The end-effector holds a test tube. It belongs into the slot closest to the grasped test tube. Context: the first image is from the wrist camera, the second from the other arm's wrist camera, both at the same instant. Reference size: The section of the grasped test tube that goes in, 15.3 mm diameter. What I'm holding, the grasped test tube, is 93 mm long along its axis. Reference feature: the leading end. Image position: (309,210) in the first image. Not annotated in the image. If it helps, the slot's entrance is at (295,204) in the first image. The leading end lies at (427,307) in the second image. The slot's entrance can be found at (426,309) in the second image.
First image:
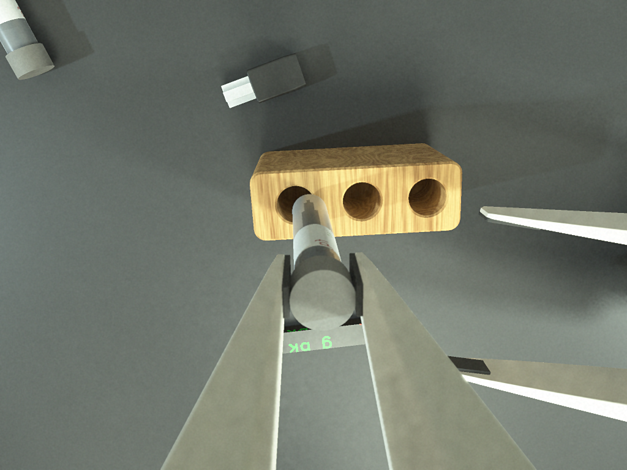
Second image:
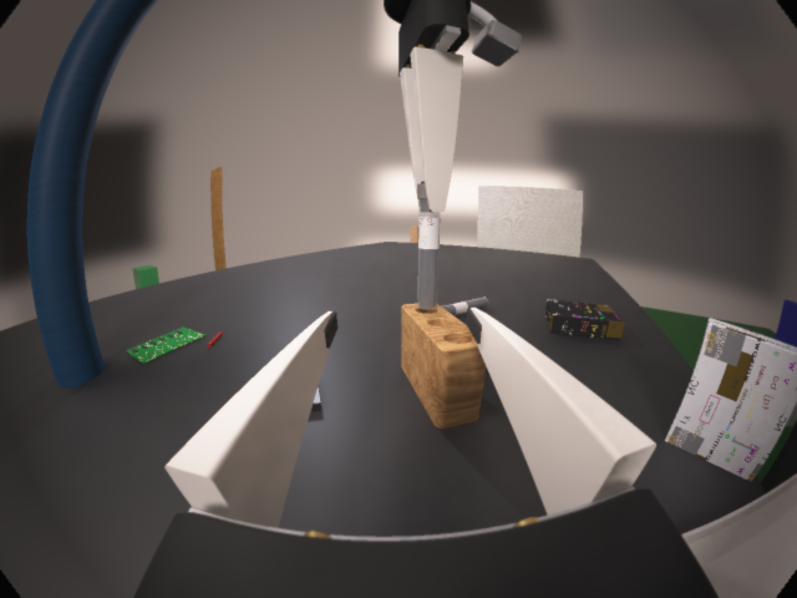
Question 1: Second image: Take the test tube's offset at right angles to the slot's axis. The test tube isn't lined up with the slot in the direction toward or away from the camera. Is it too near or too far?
Too near

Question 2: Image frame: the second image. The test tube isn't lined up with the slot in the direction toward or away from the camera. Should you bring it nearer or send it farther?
Farther
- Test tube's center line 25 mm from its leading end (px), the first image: (312,226)
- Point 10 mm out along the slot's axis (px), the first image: (295,210)
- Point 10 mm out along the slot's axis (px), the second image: (426,297)
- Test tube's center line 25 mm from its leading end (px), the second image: (428,275)
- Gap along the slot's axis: 4.2 mm
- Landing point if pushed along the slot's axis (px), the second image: (427,312)
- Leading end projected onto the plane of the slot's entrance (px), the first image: (309,207)

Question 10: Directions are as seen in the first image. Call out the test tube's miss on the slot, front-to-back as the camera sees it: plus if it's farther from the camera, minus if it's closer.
+1.5 mm

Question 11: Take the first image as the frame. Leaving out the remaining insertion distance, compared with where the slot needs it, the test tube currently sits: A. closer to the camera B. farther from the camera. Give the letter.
B

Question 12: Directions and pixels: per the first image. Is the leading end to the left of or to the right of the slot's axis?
Right
